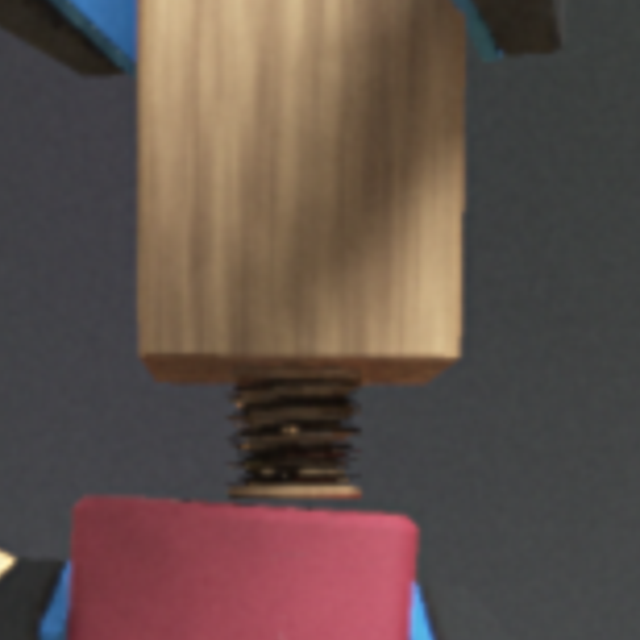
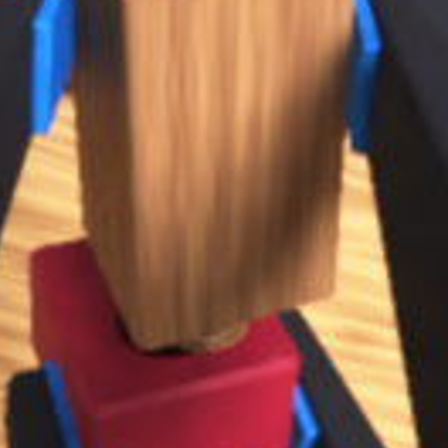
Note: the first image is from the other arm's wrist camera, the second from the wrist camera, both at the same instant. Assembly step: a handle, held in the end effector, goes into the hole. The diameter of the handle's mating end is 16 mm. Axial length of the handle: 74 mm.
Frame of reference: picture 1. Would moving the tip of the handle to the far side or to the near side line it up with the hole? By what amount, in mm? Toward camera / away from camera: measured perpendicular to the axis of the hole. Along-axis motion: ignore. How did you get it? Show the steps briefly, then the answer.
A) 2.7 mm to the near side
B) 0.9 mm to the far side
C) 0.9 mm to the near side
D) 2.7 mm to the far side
Picture 1: leading end at (294, 498), hole at (240, 505)
Picture 2: leading end at (204, 319), hole at (165, 321)
Let g be the gap along the axis, d the offset away from picture 1's camera, and s the offset to the right in picture 1
s ≈ 6.1 mm
In picture 1 it looks 1.2 mm out along the axis: 1.0 g + 0.01 d = 1.2
In picture 2 it looks 0.6 mm out along the axis: 0.72 g + 0.65 d + 0.24 s = 0.6
Solving: g = 1.2 mm, d = -2.7 mm
Answer: D
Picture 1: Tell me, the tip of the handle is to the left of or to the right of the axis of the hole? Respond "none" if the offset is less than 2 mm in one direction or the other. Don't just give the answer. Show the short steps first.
Leading end at (294, 498), hole at (240, 505)
Gap along the axis ≈ 1.2 mm
Pushed straight in, it lands at (293, 509)
Its miss has a component of 53.2 px right
Scale that way ≈ 8.67 px/mm
Offset = 53.2 / 8.67 = 6.1 mm
Answer: Right
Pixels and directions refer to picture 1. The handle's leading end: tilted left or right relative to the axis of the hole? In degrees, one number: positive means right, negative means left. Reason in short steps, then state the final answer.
Leading end at (294, 498)
50 mm back along its center line: (297, 45)
If it were straight, that would be at (324, 45)
The difference has a component of 27.1 px left
At about 9.03 px/mm, that's 27.1 / 9.03 = 3.0 mm
Its tail end leans asin(3.0 / 50) = 3° that way, so its leading end points right
Answer: 3
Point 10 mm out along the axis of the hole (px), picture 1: (245, 418)
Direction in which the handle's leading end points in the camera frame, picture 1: [-0.01, 1.00, 0.09]
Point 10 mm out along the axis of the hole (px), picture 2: (167, 276)
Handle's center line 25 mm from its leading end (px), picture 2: (204, 203)
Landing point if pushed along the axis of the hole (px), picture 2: (204, 324)
